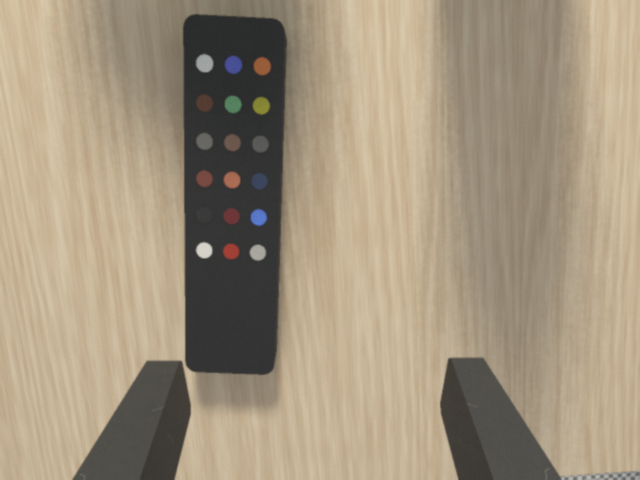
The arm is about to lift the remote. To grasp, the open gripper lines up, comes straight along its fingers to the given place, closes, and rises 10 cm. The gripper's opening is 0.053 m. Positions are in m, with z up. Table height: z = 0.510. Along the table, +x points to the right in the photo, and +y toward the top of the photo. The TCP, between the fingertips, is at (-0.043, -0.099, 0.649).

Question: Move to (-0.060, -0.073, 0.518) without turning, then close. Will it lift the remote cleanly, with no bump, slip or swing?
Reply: No

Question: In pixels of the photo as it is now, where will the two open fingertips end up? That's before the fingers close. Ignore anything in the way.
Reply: (218, 194) and (334, 193)

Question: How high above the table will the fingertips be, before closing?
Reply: 0.008 m
